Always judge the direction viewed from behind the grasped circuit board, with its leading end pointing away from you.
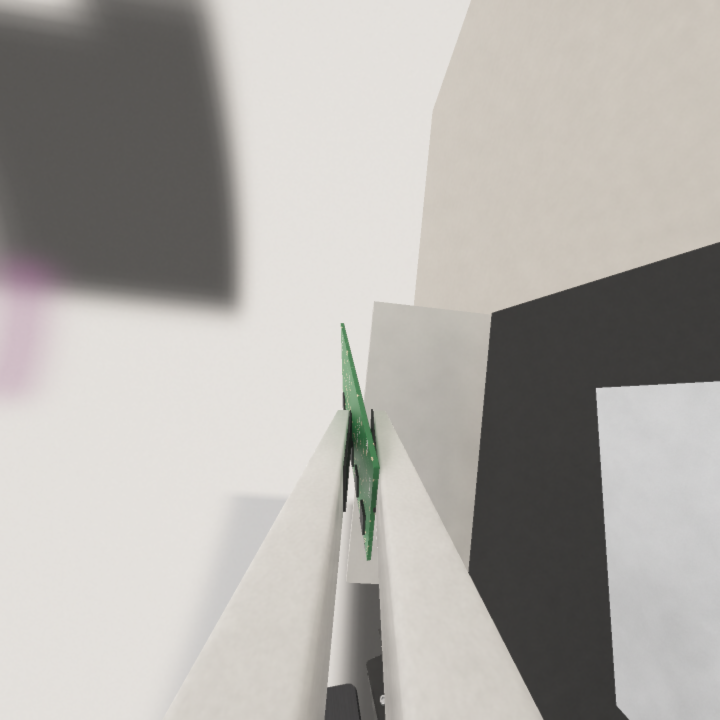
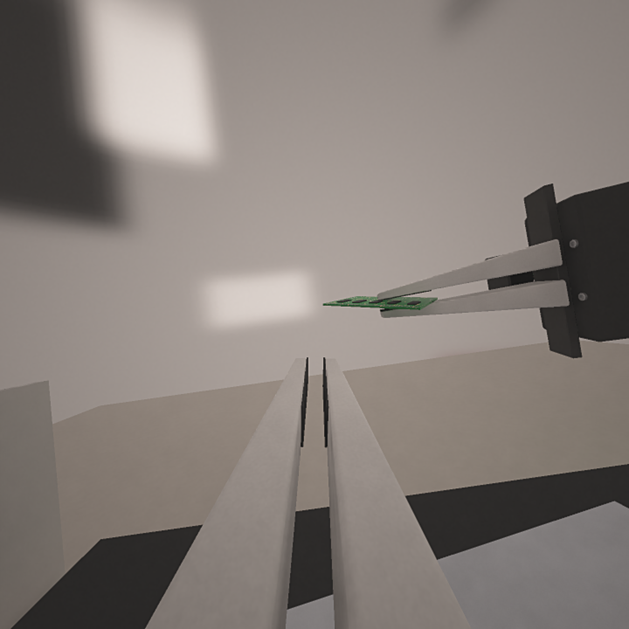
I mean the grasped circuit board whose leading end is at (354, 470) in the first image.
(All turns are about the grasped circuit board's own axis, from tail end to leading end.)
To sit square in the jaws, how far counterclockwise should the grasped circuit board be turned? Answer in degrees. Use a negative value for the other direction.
-11

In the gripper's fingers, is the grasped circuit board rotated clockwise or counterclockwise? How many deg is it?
counterclockwise, 11°
